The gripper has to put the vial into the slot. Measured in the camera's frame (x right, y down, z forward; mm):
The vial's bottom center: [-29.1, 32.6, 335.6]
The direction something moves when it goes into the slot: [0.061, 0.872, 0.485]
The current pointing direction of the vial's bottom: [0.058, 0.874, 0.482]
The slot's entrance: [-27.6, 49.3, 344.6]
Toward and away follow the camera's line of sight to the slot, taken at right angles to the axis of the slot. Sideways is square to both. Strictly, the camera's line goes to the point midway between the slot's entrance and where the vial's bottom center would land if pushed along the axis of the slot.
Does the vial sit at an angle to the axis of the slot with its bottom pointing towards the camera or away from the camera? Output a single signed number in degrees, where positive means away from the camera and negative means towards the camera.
0

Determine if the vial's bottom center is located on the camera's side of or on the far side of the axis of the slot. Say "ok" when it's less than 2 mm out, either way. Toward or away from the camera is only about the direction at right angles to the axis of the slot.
ok

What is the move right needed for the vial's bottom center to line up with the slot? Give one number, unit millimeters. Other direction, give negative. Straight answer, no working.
0.3
